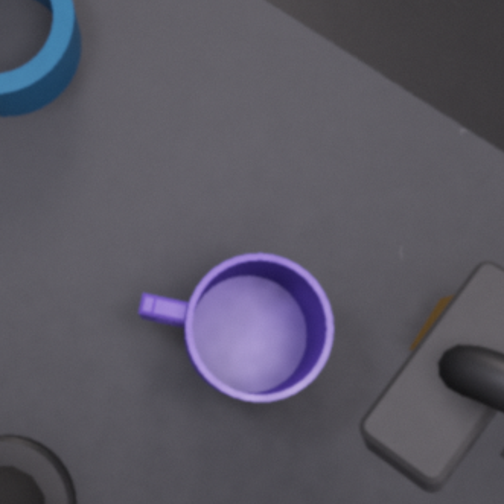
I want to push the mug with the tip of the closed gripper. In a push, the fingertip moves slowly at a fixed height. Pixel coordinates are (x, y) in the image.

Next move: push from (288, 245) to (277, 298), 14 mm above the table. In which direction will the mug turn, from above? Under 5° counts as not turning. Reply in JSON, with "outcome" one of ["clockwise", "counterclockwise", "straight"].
{"outcome": "clockwise"}
